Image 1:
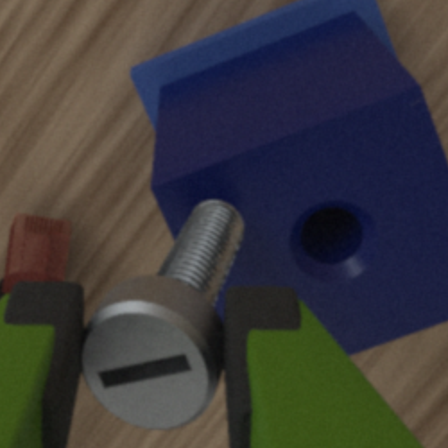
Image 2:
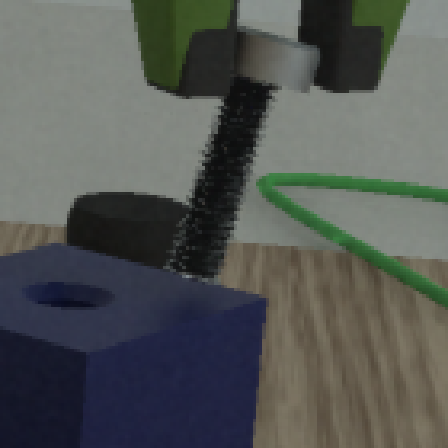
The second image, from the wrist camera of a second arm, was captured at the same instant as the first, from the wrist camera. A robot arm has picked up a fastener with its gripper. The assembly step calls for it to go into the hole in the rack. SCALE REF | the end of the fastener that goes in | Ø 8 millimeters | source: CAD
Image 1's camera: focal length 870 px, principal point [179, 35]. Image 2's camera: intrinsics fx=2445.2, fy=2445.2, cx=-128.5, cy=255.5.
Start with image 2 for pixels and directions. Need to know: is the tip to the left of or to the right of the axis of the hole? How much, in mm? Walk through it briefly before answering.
Tip at [191, 276], hole at [68, 295]
Gap along the axis ≈ 2.4 mm
Pushed straight in, it lands at [190, 293]
Its miss has a component of 121.2 px right
Scale that way ≈ 7.48 px/mm
Offset = 121.2 / 7.48 = 16.2 mm
Answer: 16.2 mm right
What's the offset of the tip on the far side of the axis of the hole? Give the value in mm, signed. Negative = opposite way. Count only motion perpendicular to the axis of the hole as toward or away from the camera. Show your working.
Image 2: tip at [191, 276], hole at [68, 295]
Image 1: tip at [217, 224], hole at [333, 241]
Let g be the gap along the axis, d the offset away from image 2's camera, and s the offset to the right in image 2
s ≈ 16.2 mm
In image 2 it looks 3.8 mm out along the axis: 0.96 g + 0.27 d - 0.01 s = 3.8
In image 1 it looks -14.5 mm across the axis (right is positive): -0.79 d - 0.61 s = -14.5
Solving: g = 2.5 mm, d = 5.8 mm
Answer: 5.8
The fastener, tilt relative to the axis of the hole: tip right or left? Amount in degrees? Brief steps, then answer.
Tip at [191, 276]
30 mm back along its center line: [258, 63]
If it were straight, that would be at [211, 57]
The difference has a component of 48.3 px right
At about 7.61 px/mm, that's 48.3 / 7.61 = 6.3 mm
Its tail end leans asin(6.3 / 30) = 12° that way, so its tip points left
Answer: 12° left
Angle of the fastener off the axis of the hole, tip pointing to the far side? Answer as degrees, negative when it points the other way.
-9
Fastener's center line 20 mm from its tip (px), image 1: [180, 299]
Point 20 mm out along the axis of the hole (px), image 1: [360, 319]
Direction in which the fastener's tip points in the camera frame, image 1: [0.26, -0.24, 0.93]
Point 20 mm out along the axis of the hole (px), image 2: [79, 149]
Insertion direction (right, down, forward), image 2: [-0.05, 0.96, 0.26]
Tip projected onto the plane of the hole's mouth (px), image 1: [216, 217]
